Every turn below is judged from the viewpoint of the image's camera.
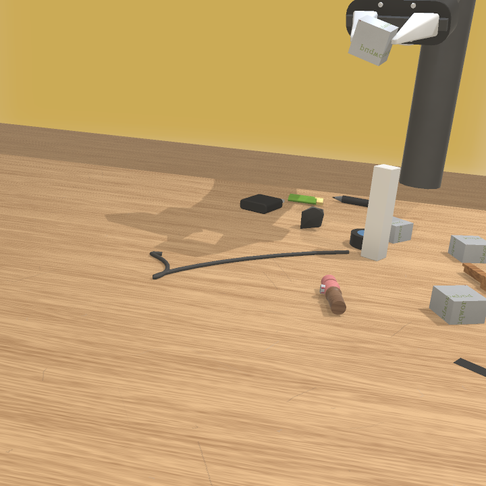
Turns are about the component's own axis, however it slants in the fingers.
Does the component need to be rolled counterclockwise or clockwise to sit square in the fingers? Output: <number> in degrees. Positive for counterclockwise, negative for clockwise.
+17
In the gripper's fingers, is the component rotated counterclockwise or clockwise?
Clockwise
